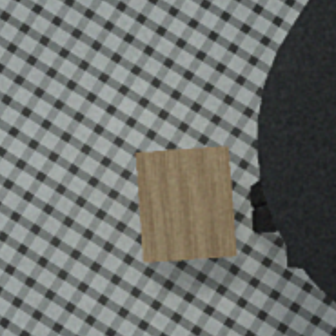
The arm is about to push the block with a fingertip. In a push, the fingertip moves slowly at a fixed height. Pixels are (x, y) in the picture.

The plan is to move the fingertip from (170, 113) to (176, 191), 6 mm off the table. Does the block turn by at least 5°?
No.
